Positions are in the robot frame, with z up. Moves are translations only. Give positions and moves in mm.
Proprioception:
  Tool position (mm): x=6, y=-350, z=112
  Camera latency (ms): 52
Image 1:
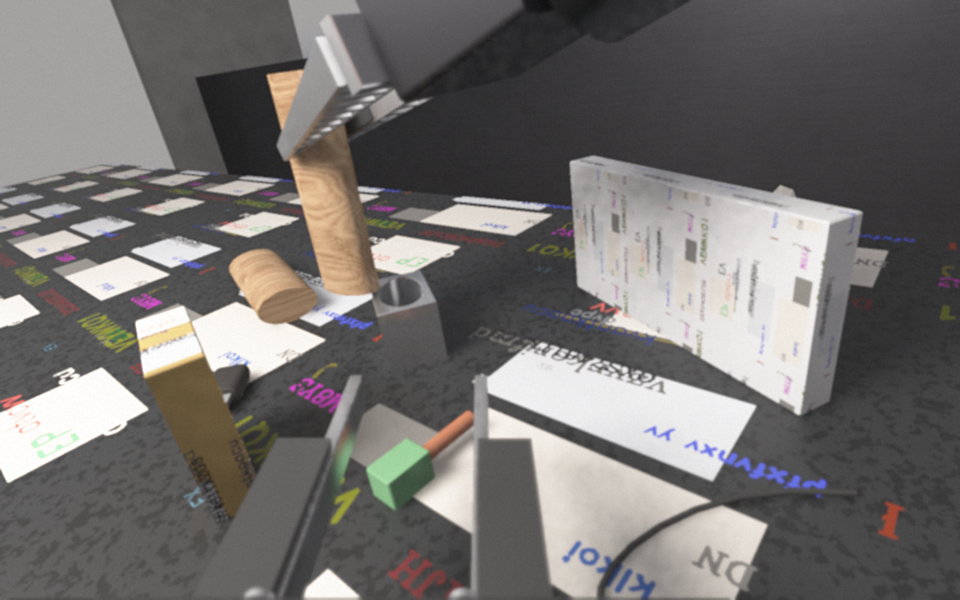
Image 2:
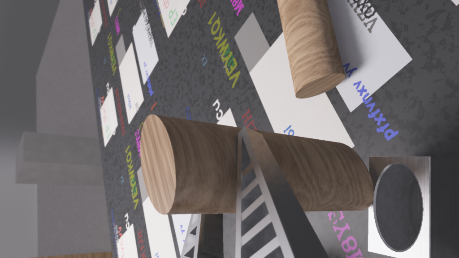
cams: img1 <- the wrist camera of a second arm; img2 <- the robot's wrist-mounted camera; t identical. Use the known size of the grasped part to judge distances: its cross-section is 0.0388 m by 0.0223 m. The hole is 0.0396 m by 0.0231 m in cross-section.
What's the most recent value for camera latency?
52 ms
